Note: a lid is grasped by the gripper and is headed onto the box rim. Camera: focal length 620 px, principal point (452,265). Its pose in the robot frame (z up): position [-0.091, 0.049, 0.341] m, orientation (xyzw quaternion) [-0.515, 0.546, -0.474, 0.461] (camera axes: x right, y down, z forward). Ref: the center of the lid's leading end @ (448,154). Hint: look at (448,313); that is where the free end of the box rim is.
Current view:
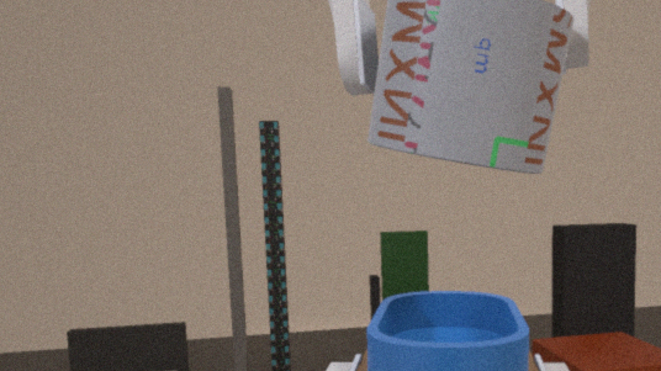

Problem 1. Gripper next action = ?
Tilt the lid's back end 10° left and 5° to the far side, pivoting on its leading end. Turn it 6° clockwise, as seen from its back end. Shift the lid 11.6 mm to the near side. Then slide it straight on.
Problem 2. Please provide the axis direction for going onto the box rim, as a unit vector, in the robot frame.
[0.01, 0.02, -1.00]
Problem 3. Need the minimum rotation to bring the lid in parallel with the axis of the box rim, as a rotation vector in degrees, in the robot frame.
[-9, 5, 0]
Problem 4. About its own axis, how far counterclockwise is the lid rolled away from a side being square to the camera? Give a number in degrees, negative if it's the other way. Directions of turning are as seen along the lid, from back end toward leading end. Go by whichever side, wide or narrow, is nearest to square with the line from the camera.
6
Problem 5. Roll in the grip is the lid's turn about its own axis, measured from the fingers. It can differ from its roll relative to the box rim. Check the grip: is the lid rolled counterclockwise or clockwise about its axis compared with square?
counterclockwise
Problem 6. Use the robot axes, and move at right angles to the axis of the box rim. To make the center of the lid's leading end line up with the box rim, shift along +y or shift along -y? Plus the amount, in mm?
+y, 0.4 mm
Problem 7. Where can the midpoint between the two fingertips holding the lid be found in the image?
(465,79)
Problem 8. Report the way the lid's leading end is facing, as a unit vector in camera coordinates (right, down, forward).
[-0.17, 0.96, 0.21]
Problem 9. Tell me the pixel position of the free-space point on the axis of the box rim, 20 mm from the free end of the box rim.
(448,219)
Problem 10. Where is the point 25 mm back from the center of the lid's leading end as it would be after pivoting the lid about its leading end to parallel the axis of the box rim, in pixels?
(449,38)
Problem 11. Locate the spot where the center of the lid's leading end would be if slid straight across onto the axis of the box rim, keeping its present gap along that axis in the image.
(448,151)
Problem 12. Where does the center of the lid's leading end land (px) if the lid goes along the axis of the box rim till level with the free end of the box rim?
(448,302)
